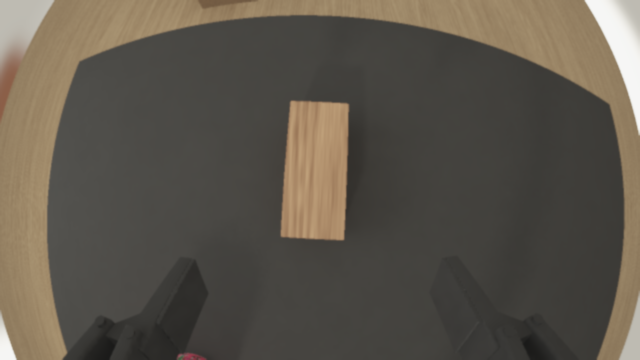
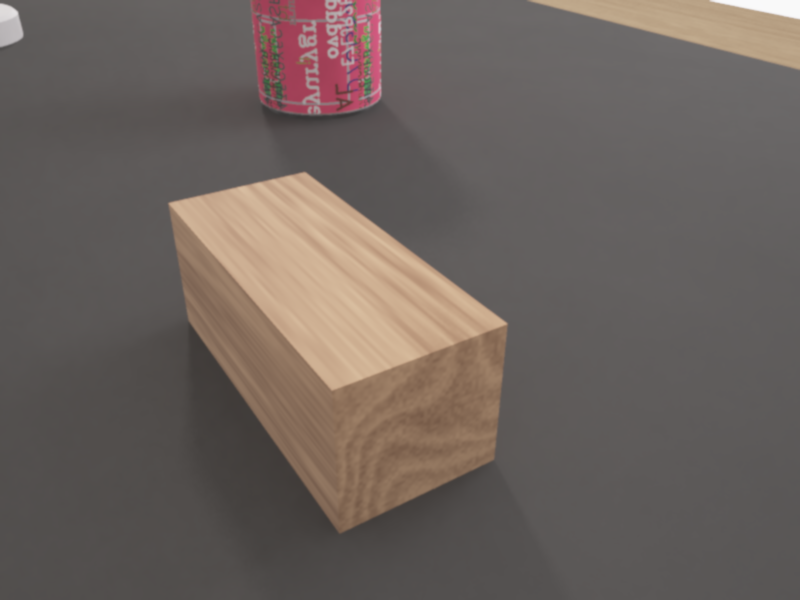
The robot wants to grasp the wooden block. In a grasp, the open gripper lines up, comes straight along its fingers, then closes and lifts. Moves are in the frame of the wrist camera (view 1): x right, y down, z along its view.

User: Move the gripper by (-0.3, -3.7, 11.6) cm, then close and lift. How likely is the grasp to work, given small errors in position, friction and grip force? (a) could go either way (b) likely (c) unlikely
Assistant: b
